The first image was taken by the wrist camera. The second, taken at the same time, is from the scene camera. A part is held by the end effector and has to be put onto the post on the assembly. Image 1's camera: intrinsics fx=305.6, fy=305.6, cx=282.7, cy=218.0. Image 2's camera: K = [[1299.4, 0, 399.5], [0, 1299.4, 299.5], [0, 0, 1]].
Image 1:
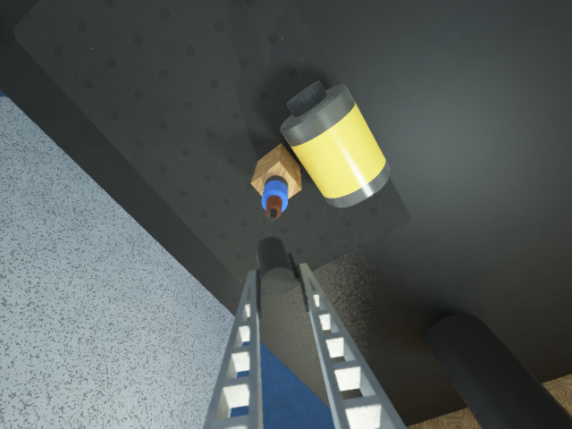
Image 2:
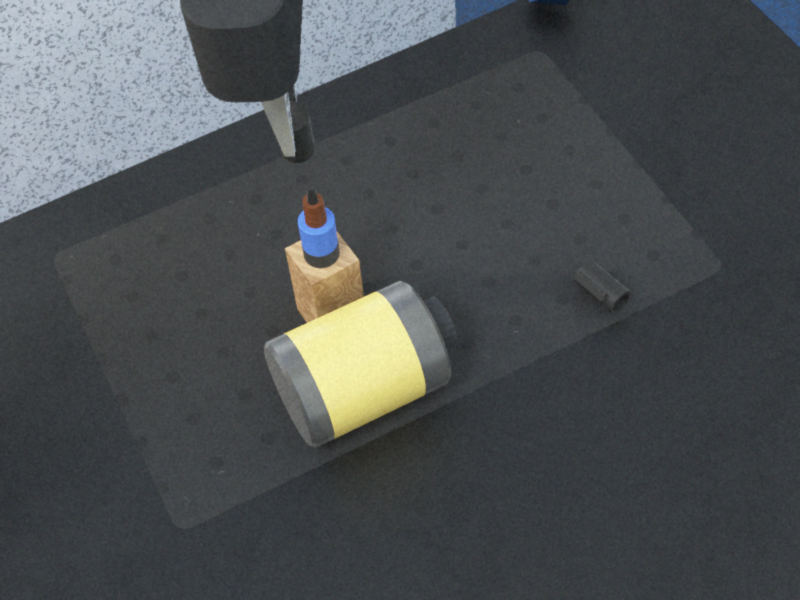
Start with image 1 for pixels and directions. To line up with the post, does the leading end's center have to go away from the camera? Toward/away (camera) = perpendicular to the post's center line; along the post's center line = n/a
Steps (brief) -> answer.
Image 1: leading end at (270, 249), post at (272, 219)
Image 2: leading end at (298, 148), post at (310, 187)
Let g be the gap along the axis, d the offset away from image 1's camera, and s the offset to the right in image 1
s ≈ 0.7 mm
In image 1 it looks 16.7 mm out along the axis: 0.47 g + 0.88 d = 16.7
In image 2 it looks -2.7 mm across the axis (right is positive): -0.93 d - 0.38 s = -2.7
Solving: g = 30.6 mm, d = 2.6 mm
Answer: No
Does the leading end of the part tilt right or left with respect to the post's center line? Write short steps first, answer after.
Leading end at (270, 249)
20 mm back along its center line: (275, 270)
If it were straight, that would be at (268, 271)
The difference has a component of 7.3 px right
At about 1.99 px/mm, that's 7.3 / 1.99 = 3.7 mm
Its tail end leans asin(3.7 / 20) = 11° that way, so its leading end points left
Answer: Left
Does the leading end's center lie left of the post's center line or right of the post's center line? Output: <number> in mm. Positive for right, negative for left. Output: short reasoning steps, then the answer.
Leading end at (270, 249), post at (272, 219)
Gap along the axis ≈ 30.3 mm
Pushed straight on, it lands at (273, 223)
Its miss has a component of 1.1 px right
Scale that way ≈ 1.55 px/mm
Offset = 1.1 / 1.55 = 0.7 mm
Answer: 0.7
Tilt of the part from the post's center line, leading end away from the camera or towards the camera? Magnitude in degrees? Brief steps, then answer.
Leading end at (270, 249)
20 mm back along its center line: (275, 270)
If it were straight, that would be at (268, 271)
The difference has a component of 1.4 px towards the camera
At about 1.59 px/mm, that's 1.4 / 1.59 = 0.9 mm
Its tail end leans asin(0.9 / 20) = 3° that way, so its leading end points away from the camera
Answer: Away, 3 deg
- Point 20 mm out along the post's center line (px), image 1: (270, 235)
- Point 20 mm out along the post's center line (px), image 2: (306, 161)
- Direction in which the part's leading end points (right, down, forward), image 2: [0.05, 0.40, 0.92]
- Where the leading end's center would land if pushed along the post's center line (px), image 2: (305, 188)
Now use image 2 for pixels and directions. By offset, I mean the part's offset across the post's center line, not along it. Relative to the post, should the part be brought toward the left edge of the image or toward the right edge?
It should be brought toward the right edge.
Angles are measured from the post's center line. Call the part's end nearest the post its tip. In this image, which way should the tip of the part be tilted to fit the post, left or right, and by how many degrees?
Left, 2 degrees
